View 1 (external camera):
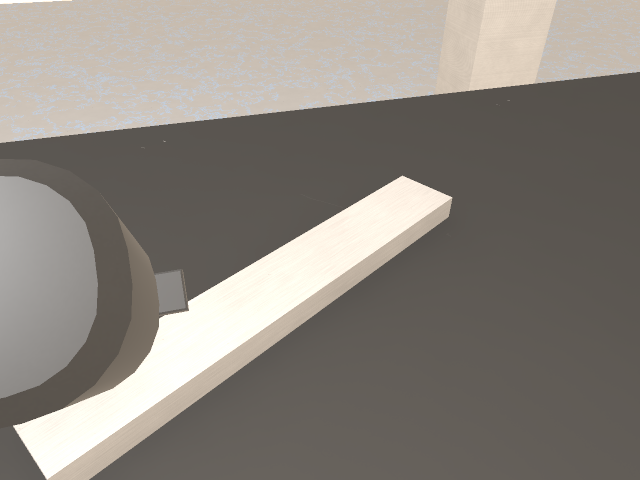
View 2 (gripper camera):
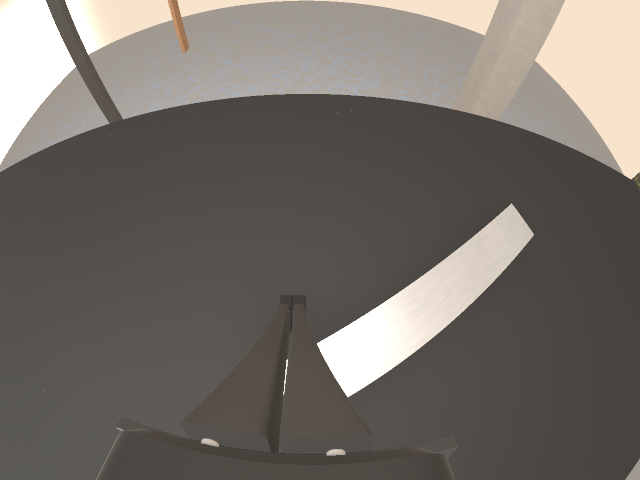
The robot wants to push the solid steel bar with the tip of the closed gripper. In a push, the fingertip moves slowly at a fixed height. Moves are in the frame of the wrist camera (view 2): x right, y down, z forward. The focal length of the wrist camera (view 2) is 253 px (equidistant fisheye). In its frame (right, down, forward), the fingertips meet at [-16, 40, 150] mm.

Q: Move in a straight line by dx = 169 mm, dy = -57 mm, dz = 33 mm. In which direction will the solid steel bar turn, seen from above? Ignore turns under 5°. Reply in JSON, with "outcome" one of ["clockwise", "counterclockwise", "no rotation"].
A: {"outcome": "no rotation"}

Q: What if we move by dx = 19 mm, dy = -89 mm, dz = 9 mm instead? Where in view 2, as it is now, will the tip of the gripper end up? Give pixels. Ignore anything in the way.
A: [324, 164]

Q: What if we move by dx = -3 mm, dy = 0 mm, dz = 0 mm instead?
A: [288, 305]
